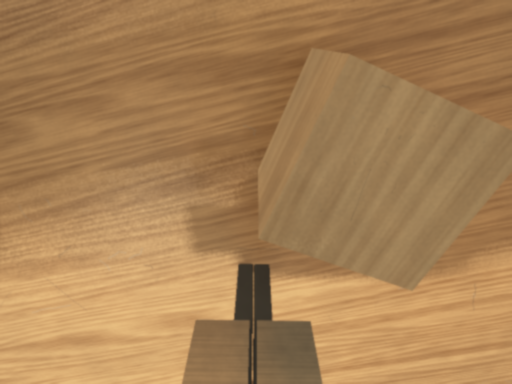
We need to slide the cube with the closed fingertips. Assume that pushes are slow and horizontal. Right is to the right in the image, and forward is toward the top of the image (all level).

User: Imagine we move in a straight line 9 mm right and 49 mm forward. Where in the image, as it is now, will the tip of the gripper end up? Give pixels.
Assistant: (282, 167)

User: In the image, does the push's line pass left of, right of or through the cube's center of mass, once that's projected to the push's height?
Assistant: Left of it

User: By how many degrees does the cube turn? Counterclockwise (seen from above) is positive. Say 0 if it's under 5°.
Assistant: -20

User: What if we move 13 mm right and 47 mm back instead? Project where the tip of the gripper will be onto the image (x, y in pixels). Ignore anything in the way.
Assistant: (281, 362)
